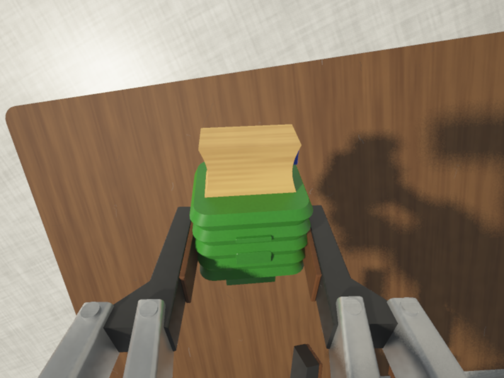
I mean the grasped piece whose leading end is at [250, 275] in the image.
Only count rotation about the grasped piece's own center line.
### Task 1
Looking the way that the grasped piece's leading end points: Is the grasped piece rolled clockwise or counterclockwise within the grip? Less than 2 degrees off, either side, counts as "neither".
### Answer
counterclockwise
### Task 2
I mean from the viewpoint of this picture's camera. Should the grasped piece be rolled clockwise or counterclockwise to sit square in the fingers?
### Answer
clockwise
